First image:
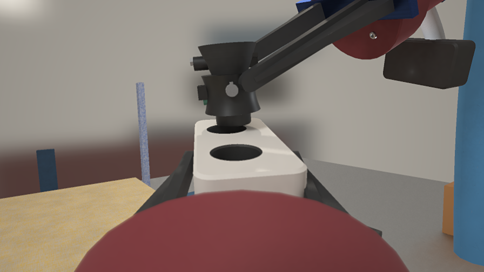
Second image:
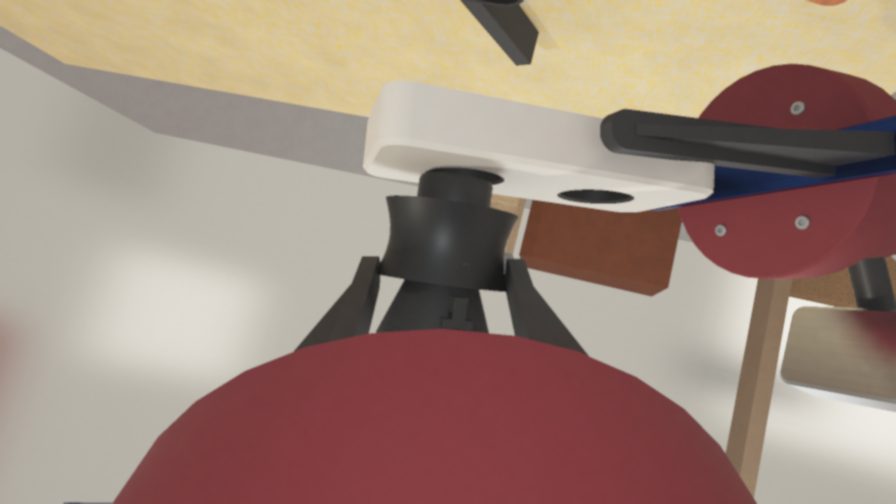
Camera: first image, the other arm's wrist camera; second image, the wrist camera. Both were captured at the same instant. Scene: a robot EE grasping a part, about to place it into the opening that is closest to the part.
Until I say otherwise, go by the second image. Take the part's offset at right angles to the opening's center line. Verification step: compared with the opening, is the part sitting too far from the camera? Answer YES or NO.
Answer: NO
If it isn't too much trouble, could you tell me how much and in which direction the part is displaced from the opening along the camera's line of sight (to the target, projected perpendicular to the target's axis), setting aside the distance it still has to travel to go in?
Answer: 6.1 mm toward the camera
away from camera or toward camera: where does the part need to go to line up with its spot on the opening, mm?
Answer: away from camera, 6.1 mm
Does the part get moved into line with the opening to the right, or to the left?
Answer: right
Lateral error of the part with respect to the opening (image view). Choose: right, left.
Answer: Left
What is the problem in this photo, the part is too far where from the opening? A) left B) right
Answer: A
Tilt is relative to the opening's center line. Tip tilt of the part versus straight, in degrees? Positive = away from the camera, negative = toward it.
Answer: -3°
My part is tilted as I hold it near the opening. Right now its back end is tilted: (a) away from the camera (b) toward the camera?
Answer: a
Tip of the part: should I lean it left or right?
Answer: Left.
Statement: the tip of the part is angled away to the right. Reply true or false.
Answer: true
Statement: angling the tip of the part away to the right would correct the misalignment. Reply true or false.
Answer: false
